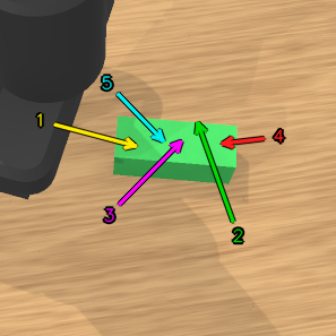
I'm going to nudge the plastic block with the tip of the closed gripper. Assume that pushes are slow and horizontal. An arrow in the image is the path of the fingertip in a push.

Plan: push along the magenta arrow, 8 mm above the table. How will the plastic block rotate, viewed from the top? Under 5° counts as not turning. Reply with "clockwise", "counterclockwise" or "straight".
clockwise
